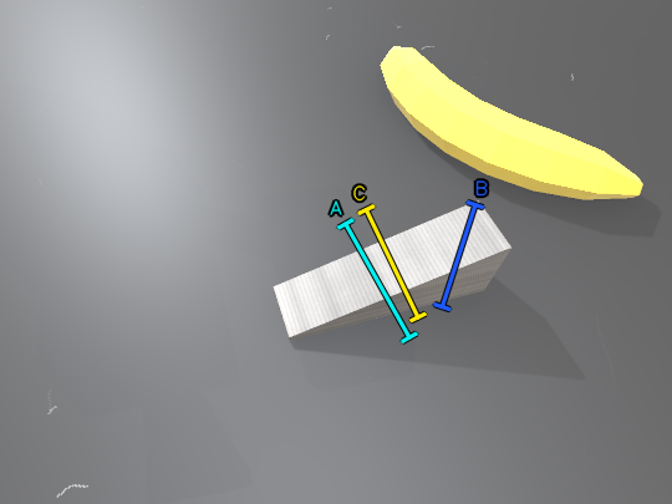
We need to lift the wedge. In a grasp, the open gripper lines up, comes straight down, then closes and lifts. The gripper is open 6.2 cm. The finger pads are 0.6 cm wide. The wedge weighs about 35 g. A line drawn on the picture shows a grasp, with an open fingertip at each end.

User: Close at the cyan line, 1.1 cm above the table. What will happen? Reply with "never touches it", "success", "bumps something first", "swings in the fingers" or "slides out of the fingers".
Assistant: success
